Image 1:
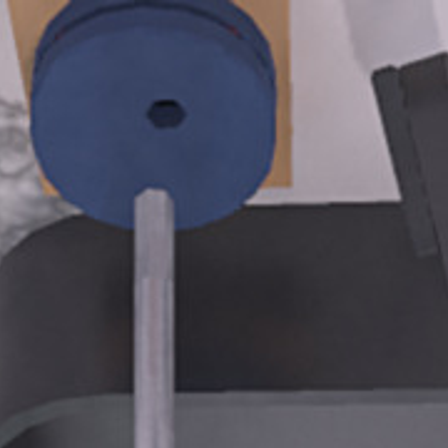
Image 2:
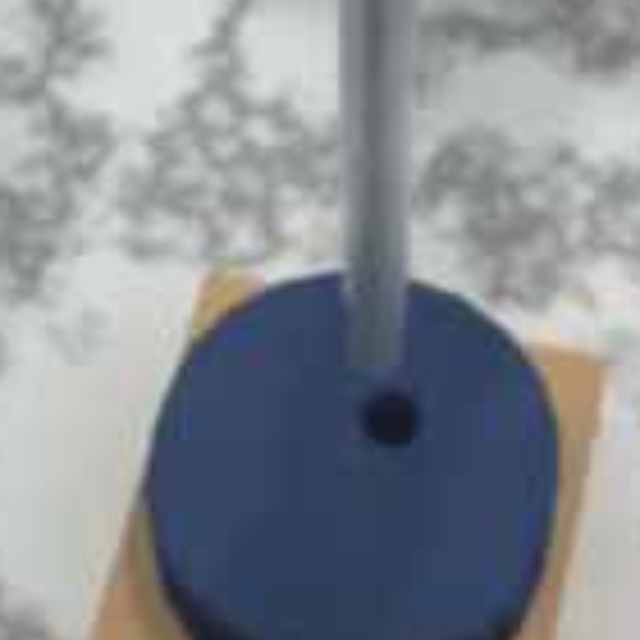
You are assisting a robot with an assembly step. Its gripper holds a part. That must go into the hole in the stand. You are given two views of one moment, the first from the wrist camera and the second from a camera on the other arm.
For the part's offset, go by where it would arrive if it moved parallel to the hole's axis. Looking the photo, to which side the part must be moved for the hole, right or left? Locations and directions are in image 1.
Right
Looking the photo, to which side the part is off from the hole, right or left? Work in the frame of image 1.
Left
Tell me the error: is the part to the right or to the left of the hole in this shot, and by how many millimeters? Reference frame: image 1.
To the left, 0.7 millimeters
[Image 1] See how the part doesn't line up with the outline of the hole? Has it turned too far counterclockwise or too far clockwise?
clockwise
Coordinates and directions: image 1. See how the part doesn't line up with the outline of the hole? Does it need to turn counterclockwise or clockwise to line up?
counterclockwise
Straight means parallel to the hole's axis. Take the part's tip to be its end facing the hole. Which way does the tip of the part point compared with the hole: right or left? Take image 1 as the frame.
Left
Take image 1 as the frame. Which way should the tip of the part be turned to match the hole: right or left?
Right
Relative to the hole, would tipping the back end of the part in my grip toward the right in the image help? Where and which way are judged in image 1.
No
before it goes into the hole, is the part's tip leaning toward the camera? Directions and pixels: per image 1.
yes
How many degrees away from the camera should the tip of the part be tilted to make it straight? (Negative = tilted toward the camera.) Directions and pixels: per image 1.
8°
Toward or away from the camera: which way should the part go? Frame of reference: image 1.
Toward the camera
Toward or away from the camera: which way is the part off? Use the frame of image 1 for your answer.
Away from the camera
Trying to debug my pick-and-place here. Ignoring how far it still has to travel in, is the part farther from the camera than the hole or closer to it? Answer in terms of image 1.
Farther
